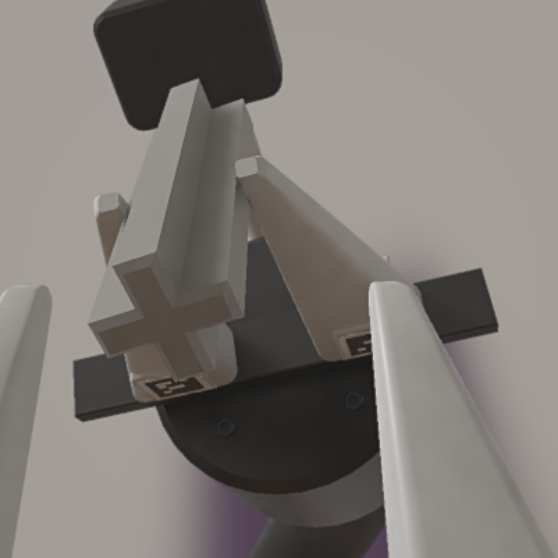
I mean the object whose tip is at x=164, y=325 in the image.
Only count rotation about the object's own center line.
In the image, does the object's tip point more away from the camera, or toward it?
toward

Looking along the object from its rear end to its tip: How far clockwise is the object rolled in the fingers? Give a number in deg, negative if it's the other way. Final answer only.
5

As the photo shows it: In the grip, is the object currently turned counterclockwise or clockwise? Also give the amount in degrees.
counterclockwise, 5°

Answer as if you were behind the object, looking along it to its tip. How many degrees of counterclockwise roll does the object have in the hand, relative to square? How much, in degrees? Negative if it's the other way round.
-5
